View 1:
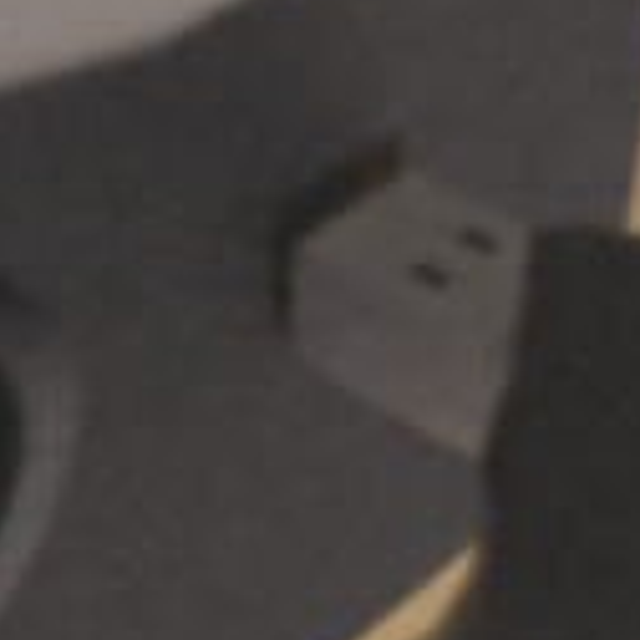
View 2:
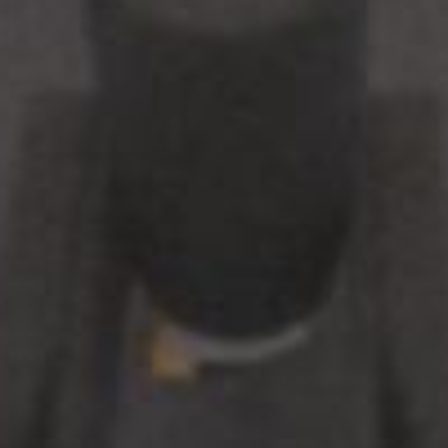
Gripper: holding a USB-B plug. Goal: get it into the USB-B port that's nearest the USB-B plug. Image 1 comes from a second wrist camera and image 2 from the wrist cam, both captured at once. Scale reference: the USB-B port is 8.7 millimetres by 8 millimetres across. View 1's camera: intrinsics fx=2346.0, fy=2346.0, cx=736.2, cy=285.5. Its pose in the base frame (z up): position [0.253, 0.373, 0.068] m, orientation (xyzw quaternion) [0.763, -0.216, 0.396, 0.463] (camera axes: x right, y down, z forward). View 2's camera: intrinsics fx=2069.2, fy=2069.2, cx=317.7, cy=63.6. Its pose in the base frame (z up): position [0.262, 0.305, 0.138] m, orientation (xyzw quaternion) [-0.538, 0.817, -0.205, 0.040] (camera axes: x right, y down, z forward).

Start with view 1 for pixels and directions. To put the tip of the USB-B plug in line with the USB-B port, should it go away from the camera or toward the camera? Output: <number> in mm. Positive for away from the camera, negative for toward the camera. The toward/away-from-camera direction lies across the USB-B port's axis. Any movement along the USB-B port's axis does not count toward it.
-1.3
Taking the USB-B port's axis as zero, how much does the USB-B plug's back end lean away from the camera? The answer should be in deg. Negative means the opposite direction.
+1
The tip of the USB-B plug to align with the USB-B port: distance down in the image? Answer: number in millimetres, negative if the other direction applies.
-1.1
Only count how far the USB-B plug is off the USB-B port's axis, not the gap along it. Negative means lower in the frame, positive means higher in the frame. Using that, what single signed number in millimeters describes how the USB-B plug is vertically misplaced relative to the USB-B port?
-1.1 mm
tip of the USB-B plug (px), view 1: [344, 269]
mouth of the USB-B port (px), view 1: [335, 237]
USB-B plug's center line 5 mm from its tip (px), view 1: [433, 317]
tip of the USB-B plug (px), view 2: [240, 292]
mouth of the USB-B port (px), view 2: [211, 298]
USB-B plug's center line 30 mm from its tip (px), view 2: [231, 80]
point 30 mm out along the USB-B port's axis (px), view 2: [185, 102]
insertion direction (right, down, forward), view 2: [-0.01, 0.38, 0.92]
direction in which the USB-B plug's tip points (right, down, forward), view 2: [-0.02, 0.40, 0.92]
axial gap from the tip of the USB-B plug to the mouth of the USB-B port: 0.5 mm
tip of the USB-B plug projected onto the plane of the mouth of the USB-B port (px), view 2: [240, 294]
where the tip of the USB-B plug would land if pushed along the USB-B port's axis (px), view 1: [335, 265]
